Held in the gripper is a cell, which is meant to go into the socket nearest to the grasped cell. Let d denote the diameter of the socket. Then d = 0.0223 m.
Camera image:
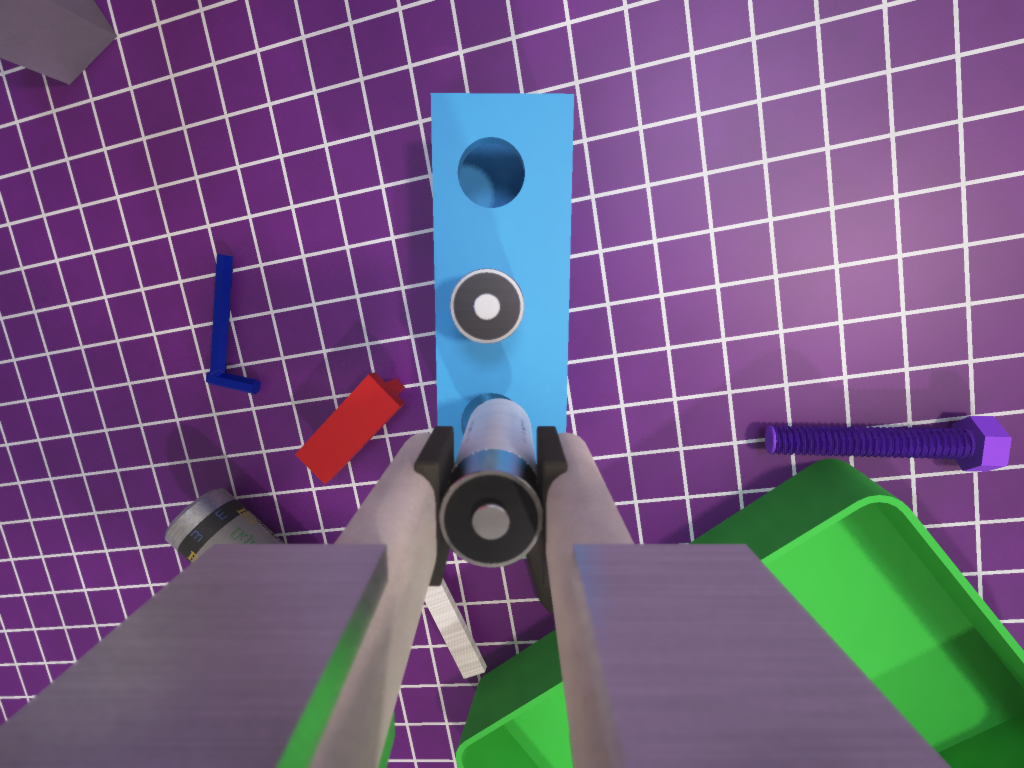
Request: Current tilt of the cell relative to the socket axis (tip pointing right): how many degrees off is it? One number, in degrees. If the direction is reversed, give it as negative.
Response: 0.0
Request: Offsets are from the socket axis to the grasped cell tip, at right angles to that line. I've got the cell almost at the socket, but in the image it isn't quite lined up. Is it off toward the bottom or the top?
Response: top
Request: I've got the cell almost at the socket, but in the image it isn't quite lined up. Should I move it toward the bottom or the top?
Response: bottom
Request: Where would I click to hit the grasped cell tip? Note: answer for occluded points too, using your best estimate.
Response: (499, 429)
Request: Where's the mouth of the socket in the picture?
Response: (491, 423)
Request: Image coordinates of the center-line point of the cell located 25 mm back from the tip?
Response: (497, 452)
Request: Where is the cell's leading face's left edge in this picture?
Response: (467, 429)
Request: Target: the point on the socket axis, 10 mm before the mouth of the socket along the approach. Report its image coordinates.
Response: (490, 430)
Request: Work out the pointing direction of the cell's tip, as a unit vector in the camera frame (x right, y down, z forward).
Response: [0.00, -0.18, 0.98]
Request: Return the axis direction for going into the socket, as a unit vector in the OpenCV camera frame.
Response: [0.00, -0.18, 0.98]
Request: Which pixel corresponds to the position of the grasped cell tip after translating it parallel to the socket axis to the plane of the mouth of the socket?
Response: (500, 418)
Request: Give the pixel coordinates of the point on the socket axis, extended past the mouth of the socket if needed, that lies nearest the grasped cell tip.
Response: (490, 434)
